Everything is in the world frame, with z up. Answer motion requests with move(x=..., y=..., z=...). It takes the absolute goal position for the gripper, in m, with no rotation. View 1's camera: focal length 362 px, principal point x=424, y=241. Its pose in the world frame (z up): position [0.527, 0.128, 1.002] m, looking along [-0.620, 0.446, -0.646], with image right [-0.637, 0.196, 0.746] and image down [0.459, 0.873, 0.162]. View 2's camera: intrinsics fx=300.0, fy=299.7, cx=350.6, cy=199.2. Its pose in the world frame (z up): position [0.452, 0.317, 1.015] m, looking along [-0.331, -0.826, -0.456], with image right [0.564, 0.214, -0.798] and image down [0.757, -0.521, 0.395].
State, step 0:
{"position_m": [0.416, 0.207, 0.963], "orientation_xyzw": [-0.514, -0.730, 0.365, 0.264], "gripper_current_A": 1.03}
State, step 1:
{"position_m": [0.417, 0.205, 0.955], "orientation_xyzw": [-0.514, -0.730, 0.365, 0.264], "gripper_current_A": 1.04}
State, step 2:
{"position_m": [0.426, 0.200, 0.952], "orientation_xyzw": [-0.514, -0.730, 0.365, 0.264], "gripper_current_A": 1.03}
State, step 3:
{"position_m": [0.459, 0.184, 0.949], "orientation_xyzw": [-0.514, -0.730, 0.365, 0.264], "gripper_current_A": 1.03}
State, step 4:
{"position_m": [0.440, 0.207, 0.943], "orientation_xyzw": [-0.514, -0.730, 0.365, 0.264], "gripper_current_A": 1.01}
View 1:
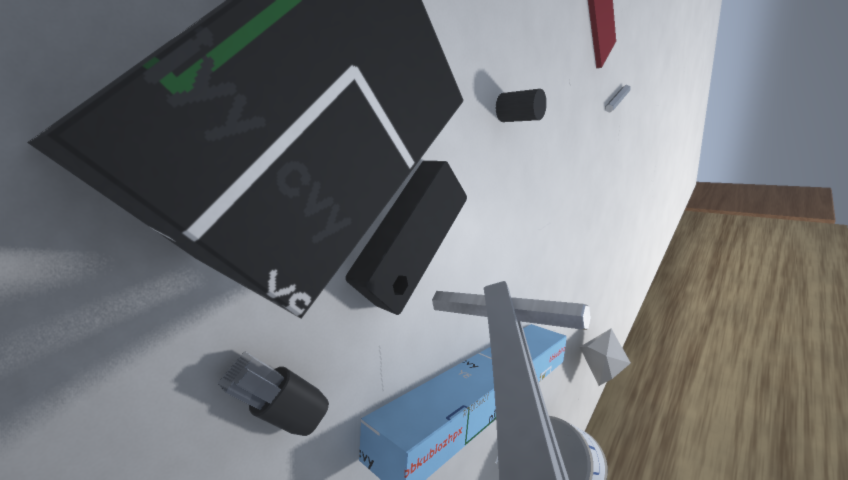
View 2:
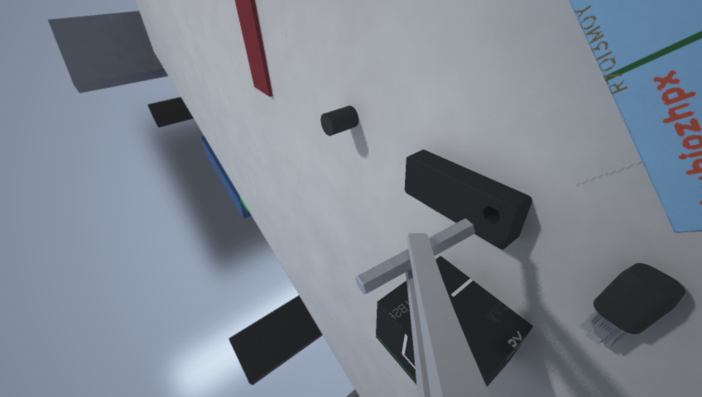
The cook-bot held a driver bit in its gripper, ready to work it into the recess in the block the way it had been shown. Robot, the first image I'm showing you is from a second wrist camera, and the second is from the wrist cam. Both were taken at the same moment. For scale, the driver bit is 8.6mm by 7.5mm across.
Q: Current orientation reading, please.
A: [-0.514, -0.730, 0.365, 0.264]

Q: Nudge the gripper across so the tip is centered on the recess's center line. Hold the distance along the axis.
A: move(x=0.441, y=0.204, z=0.943)

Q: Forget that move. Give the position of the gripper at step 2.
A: [0.426, 0.200, 0.952]

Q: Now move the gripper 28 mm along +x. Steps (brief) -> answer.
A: Now at [0.440, 0.207, 0.943]
Move by [0.028, 0.000, 0.000]
x: 0.440 + 0.028 = 0.468
y: 0.207 + 0.000 = 0.207
z: 0.943 + 0.000 = 0.943
=> move(x=0.468, y=0.207, z=0.943)
